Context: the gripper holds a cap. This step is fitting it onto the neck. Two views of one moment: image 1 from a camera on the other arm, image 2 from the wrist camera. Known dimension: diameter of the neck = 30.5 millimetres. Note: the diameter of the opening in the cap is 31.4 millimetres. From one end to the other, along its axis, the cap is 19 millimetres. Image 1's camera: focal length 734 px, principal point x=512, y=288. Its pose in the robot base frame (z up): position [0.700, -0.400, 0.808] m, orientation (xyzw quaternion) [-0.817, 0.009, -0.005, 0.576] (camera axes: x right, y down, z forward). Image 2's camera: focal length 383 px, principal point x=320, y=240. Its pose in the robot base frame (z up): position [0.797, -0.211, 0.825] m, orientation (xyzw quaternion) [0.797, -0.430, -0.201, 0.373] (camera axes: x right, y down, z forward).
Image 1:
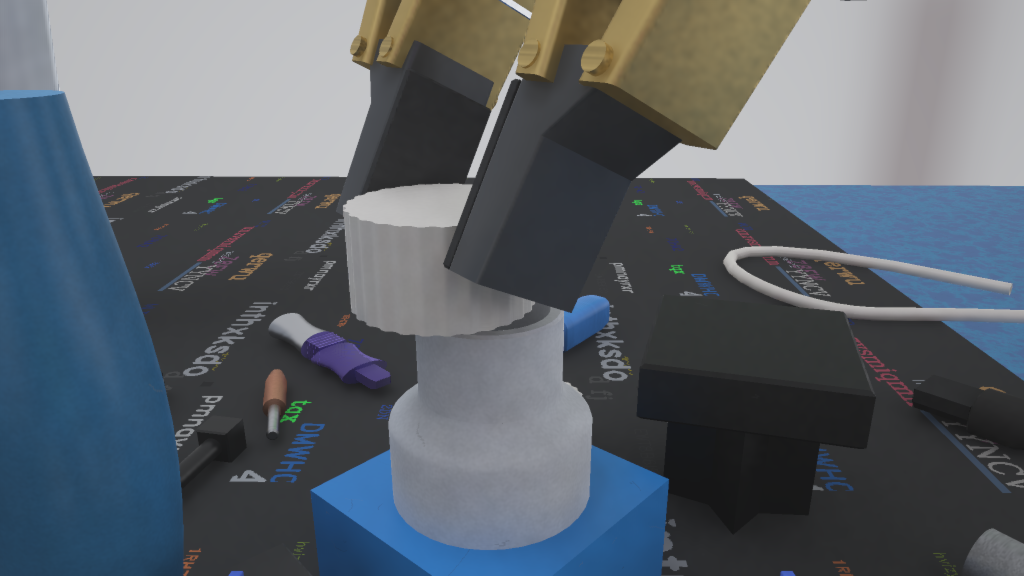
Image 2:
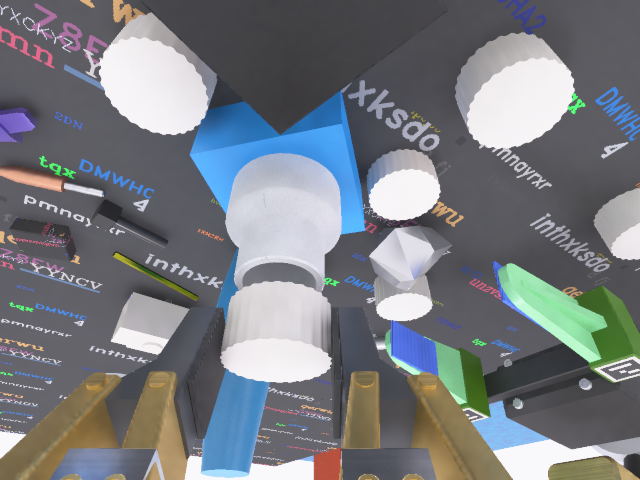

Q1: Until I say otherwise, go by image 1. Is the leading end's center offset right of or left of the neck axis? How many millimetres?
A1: left, 9.1 mm

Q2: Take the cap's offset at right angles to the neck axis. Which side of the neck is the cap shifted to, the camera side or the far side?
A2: The camera side, 5.1 mm.

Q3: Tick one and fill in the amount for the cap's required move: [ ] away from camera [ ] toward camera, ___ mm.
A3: Away from camera, 5.1 mm
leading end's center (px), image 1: x=443, y=300
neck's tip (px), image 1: x=489, y=307
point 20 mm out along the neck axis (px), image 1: x=488, y=211
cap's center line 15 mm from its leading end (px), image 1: x=441, y=226
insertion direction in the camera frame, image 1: [0.00, 0.94, 0.34]
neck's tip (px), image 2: x=279, y=284
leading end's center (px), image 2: x=280, y=309
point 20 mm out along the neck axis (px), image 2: x=275, y=339
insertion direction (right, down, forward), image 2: [0.00, -0.77, 0.64]
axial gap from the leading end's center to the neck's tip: 3.6 mm
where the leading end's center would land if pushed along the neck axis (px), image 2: x=281, y=300
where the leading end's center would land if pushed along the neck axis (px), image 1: x=444, y=317
